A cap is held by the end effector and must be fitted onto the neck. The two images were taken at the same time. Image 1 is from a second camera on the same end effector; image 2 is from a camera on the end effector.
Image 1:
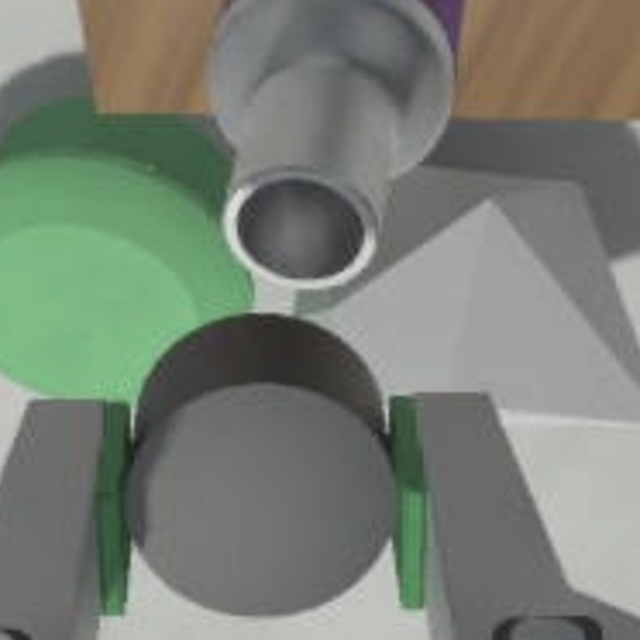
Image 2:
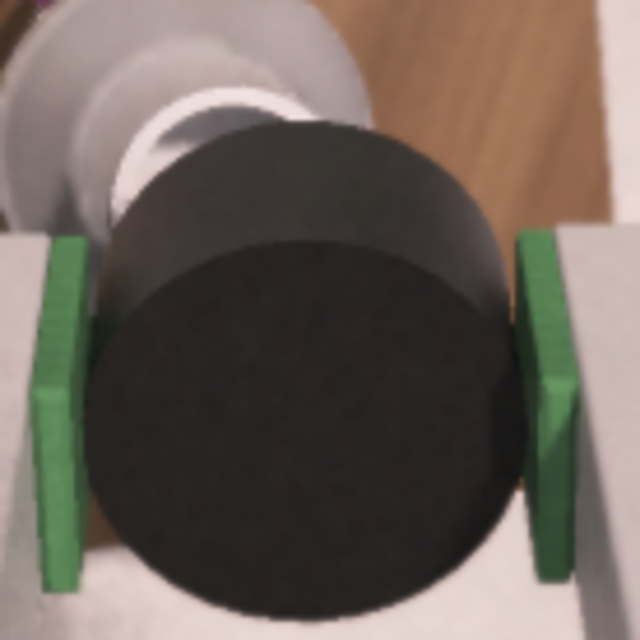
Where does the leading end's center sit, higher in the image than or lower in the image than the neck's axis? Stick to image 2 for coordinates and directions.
Lower

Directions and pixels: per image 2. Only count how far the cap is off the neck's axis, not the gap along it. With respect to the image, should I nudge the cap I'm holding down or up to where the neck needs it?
up

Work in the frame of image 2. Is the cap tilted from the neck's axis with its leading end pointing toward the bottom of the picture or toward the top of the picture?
Up

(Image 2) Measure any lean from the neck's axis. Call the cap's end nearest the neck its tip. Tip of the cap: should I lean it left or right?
Left.

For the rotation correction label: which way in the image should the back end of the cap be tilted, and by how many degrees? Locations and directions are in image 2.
Right, 8°
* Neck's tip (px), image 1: (299, 231)
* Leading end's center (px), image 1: (260, 424)
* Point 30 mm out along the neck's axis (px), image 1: (254, 456)
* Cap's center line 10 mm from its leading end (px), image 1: (261, 484)
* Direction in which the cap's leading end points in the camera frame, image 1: [-0.03, -0.44, 0.90]
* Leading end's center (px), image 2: (303, 303)
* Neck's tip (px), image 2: (233, 206)
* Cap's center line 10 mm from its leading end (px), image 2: (305, 403)
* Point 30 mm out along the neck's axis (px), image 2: (314, 304)
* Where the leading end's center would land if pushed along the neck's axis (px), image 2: (232, 216)
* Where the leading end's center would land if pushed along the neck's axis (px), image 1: (300, 226)

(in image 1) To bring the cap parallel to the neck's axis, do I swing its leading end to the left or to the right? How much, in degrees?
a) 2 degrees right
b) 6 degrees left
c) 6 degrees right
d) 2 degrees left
c

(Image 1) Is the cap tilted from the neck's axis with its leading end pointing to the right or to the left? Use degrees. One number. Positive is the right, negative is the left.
-6
